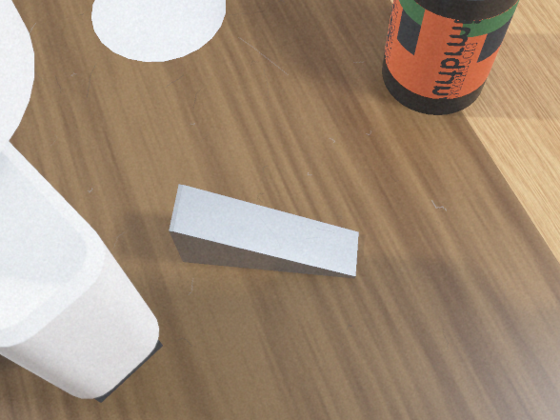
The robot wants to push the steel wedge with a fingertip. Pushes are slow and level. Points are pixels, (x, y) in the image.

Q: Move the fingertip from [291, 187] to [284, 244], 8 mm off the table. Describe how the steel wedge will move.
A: It slides, and turns clockwise by about 35° (seen from above).

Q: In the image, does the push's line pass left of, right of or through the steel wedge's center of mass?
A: Right of it

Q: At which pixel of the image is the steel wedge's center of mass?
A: [245, 235]
